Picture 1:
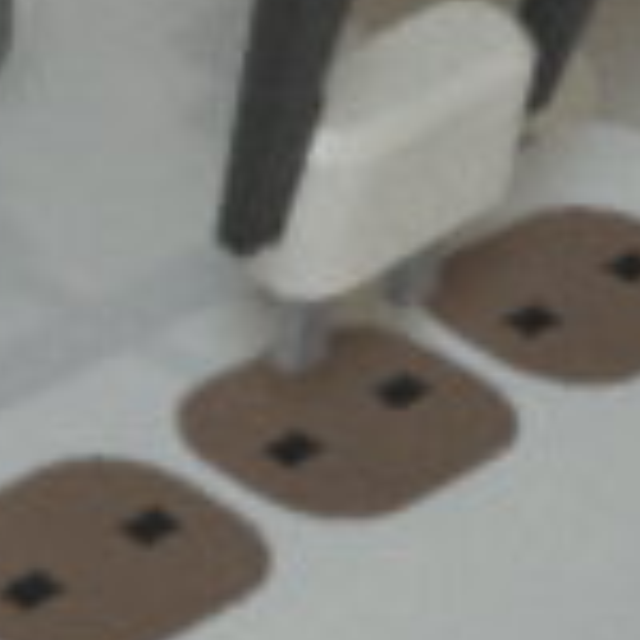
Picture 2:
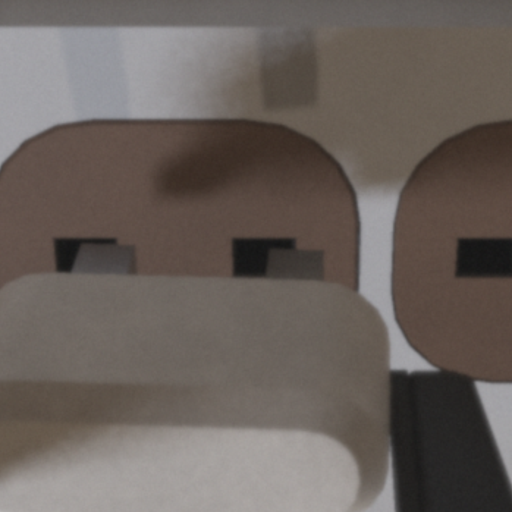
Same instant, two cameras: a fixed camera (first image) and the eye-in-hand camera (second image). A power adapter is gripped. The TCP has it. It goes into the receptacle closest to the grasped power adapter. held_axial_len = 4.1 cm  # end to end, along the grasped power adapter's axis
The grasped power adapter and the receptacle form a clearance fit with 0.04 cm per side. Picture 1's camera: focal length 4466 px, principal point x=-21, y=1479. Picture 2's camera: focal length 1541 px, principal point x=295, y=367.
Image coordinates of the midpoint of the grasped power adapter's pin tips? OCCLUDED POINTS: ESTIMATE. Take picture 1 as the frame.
x=352, y=329
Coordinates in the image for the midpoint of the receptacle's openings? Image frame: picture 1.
x=348, y=419
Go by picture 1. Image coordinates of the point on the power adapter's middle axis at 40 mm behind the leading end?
x=400, y=67
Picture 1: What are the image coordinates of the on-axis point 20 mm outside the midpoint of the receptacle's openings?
x=371, y=288
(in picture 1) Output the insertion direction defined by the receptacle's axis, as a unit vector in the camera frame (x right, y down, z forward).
[-0.09, 0.68, 0.73]
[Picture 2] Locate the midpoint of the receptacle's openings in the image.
x=175, y=258
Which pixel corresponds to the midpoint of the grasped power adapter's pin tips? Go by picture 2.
x=203, y=259
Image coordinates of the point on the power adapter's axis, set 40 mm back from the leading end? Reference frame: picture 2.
x=158, y=471
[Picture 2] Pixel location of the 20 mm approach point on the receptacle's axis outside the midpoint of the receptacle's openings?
x=163, y=339
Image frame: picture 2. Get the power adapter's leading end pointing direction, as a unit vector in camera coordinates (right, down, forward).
[0.06, -0.56, 0.82]
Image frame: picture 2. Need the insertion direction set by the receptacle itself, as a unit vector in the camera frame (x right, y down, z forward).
[0.00, -0.52, 0.85]
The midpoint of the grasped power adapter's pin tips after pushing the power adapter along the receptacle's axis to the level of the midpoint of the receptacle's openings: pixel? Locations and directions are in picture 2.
x=207, y=222
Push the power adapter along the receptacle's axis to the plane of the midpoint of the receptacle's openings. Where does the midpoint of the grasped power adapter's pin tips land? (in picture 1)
x=341, y=392
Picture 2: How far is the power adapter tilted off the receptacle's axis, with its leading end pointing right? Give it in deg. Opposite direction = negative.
3
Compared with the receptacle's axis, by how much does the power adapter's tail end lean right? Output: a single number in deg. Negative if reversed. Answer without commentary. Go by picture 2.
-3
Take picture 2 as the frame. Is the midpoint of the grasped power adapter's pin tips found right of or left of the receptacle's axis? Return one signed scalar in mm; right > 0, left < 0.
3.4
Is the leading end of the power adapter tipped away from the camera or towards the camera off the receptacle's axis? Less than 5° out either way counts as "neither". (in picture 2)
neither
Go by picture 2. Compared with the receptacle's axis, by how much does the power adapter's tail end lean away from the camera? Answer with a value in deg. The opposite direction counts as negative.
3
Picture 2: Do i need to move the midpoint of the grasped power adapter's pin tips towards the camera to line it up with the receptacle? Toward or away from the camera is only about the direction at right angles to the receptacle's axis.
no
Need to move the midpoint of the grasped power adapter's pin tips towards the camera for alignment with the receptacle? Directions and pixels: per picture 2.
no
